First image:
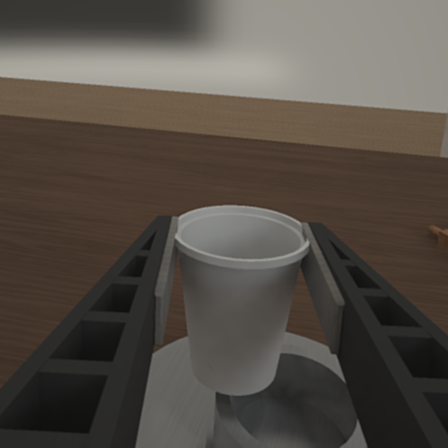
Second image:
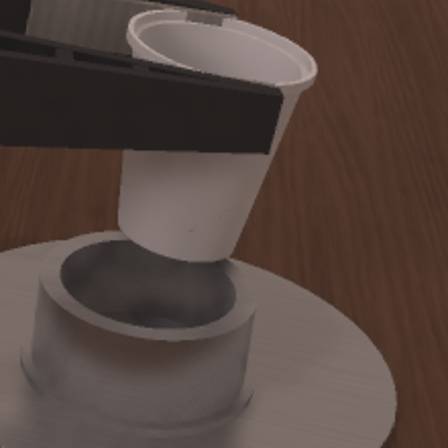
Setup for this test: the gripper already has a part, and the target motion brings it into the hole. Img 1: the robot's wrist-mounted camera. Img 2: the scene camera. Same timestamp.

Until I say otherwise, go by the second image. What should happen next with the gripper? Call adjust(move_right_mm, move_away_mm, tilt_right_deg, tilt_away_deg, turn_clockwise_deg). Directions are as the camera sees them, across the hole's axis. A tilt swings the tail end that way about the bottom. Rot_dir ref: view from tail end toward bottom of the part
adjust(-4.1, -17.4, -5, -1, 0)
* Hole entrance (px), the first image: [292, 398]
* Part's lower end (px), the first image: [233, 365]
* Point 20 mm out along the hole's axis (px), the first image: [299, 336]
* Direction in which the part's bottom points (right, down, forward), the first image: [-0.04, 0.98, 0.19]
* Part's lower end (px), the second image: [175, 231]
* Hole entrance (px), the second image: [147, 282]
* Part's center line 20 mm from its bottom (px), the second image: [198, 143]
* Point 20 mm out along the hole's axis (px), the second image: [160, 189]
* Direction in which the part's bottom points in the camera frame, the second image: [-0.18, 0.94, 0.30]
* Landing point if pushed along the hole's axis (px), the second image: [174, 244]
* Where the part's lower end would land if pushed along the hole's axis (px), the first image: [232, 373]
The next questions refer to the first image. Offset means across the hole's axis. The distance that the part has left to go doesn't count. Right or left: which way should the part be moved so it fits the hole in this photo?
right
